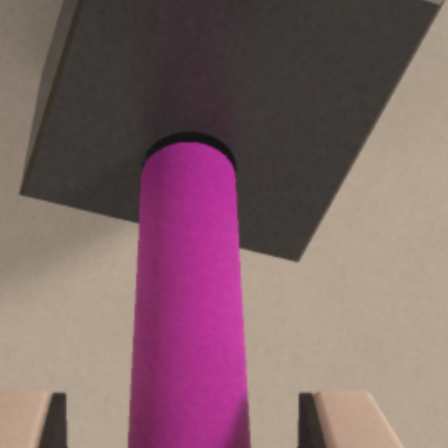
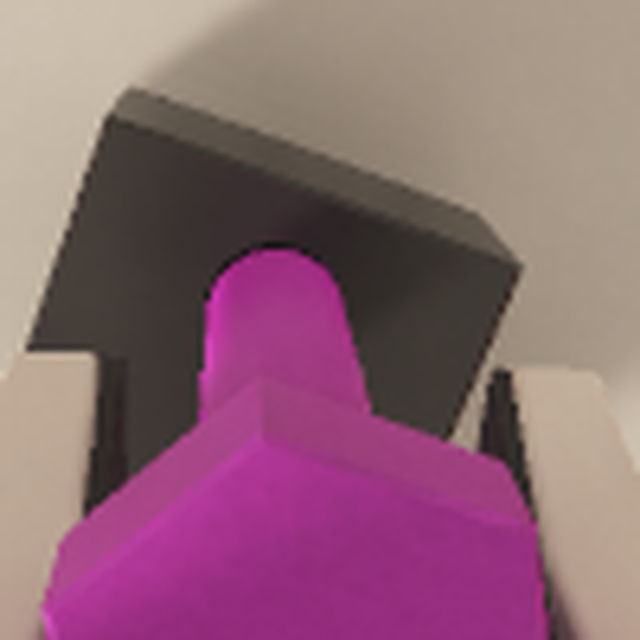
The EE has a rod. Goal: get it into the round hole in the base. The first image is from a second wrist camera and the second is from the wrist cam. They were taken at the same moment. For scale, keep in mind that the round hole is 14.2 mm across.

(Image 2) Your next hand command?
It's lined up and straight, so slide it straight in.
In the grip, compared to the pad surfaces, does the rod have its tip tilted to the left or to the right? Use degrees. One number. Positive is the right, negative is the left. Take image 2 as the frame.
0
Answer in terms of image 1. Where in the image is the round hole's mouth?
x=189, y=169
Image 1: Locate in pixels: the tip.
x=188, y=176
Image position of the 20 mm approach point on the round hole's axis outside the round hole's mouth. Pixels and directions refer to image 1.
x=189, y=264
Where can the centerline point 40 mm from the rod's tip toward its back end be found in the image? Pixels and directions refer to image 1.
x=188, y=392
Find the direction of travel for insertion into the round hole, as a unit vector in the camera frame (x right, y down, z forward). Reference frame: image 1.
[0.00, -0.63, 0.78]
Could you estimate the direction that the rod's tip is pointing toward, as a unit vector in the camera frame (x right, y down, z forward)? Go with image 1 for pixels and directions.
[0.00, -0.63, 0.78]
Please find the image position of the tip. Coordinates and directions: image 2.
x=275, y=314
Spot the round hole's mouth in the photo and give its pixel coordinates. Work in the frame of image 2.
x=273, y=310
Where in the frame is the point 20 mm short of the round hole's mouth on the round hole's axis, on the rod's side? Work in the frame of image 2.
x=277, y=360
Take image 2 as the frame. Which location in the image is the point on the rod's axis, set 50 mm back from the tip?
x=290, y=474
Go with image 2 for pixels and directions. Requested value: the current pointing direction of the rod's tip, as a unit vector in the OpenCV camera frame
[-0.05, -0.39, 0.92]
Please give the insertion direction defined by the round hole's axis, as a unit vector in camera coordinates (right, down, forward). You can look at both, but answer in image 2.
[-0.05, -0.39, 0.92]
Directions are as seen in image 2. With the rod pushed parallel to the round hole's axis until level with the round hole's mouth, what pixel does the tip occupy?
x=275, y=310
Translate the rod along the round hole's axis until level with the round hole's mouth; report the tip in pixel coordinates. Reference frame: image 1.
x=188, y=169
